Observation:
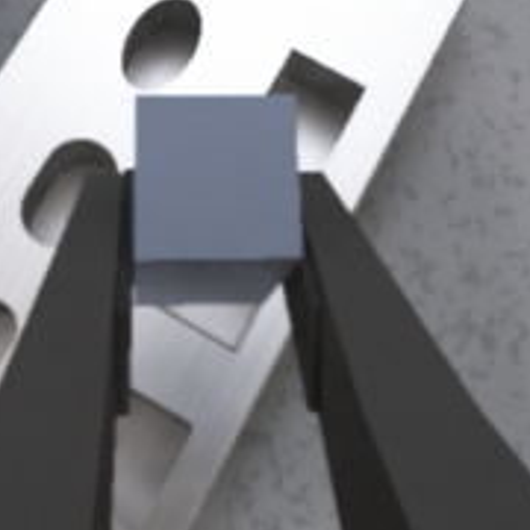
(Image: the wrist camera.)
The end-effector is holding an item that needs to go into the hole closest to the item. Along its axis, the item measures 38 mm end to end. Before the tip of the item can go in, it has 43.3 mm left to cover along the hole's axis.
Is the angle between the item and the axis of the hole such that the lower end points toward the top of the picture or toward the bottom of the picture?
up
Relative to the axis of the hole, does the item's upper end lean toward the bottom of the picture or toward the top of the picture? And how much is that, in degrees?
down, 3°
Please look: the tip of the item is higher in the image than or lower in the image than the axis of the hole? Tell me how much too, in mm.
lower, 3.4 mm
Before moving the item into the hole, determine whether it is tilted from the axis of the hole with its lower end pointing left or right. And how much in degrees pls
left, 1°
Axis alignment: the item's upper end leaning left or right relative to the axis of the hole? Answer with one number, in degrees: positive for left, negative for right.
-1
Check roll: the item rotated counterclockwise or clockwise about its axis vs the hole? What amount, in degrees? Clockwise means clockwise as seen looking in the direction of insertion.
counterclockwise, 31°
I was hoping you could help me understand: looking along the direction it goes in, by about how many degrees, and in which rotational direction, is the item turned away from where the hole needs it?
31° counterclockwise
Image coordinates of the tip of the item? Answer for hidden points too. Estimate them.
[198, 240]
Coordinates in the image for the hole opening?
[214, 275]
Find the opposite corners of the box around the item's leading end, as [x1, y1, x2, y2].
[135, 177, 263, 306]
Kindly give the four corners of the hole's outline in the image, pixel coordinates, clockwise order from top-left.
[194, 205], [283, 255], [234, 347], [144, 294]
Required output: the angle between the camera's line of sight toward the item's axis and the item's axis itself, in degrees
9°
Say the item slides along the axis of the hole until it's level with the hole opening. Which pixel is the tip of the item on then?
[191, 298]
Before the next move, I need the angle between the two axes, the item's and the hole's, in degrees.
3°
